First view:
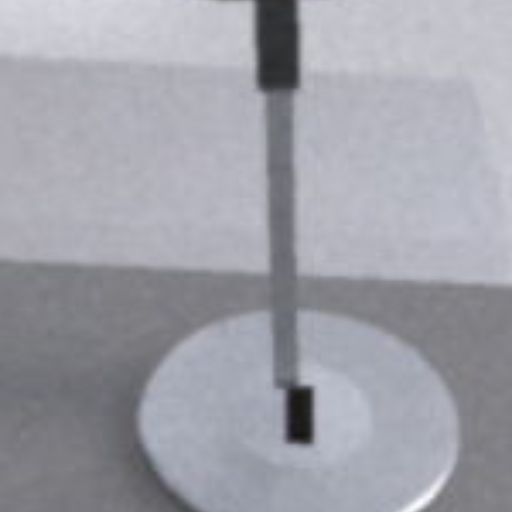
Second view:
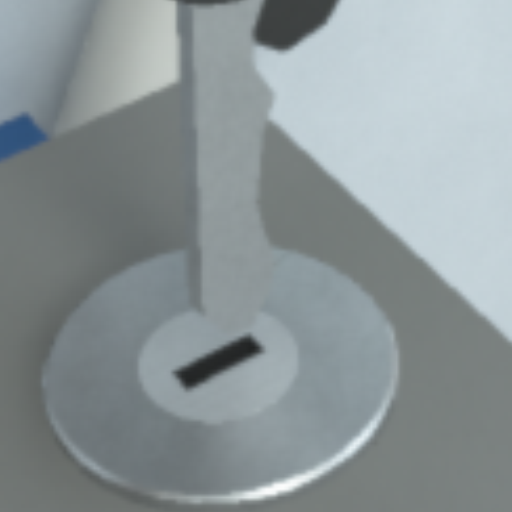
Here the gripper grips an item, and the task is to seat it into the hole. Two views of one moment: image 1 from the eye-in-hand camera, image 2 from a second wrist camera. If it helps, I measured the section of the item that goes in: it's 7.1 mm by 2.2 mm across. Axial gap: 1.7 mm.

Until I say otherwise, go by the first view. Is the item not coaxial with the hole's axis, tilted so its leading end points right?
yes

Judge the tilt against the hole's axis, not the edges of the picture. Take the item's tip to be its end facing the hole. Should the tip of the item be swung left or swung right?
It should be swung left.

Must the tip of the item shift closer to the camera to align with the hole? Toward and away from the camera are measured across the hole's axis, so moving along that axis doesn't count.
yes

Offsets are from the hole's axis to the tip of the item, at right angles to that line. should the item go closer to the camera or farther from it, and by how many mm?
closer to the camera, 2.4 mm

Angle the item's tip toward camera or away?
away

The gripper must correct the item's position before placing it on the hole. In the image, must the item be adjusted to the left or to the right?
To the right

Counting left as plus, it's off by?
1.5 mm
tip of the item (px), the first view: (286, 381)
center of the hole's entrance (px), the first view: (299, 414)
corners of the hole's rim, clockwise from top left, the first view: (285, 384), (313, 386), (314, 445), (285, 444)
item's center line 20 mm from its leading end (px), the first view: (281, 185)
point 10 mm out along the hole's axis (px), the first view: (308, 332)
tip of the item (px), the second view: (233, 324)
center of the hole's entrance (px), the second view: (218, 361)
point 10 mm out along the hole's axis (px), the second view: (207, 273)
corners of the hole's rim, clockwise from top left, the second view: (171, 372), (249, 333), (265, 351), (187, 391)
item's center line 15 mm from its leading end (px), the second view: (230, 168)
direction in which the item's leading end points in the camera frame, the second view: [0.04, 0.74, 0.67]
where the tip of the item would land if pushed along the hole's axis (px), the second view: (235, 339)
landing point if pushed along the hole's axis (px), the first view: (284, 394)
